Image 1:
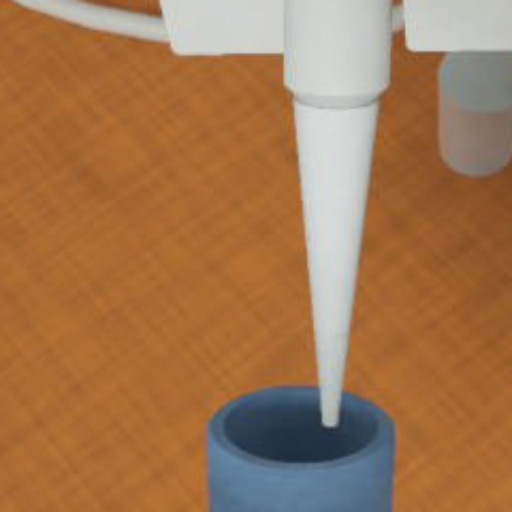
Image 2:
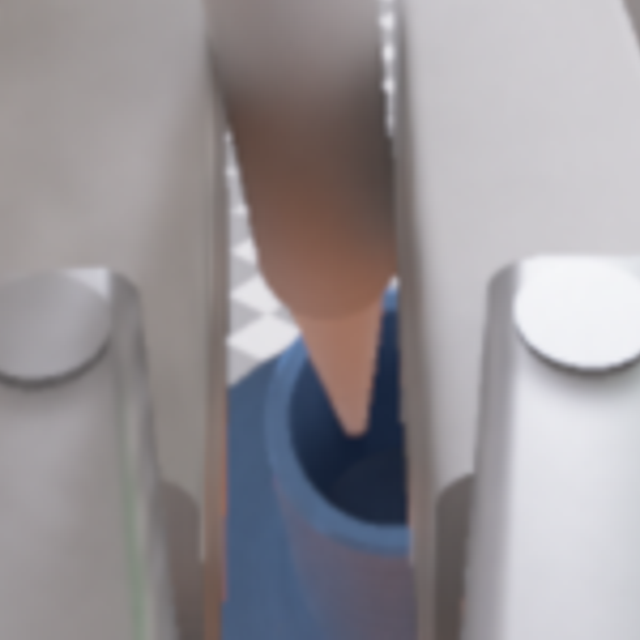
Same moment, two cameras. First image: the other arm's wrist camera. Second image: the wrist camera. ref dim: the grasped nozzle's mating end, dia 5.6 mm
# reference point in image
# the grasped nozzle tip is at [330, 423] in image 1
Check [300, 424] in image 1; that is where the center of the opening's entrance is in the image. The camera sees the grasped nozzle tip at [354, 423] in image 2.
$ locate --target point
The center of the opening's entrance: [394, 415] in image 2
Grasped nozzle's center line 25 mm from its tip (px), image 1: [336, 81]
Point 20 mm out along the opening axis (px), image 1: [302, 159]
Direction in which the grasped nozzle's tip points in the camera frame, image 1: [0.00, 0.87, 0.49]
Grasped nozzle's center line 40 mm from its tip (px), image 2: [307, 110]
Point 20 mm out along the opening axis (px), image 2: [378, 279]
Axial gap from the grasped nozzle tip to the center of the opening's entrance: 0.2 mm
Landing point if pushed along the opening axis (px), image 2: [354, 424]
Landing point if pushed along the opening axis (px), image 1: [330, 424]

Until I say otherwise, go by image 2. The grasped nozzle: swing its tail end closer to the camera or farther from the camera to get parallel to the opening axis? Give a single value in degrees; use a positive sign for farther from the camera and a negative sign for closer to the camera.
0
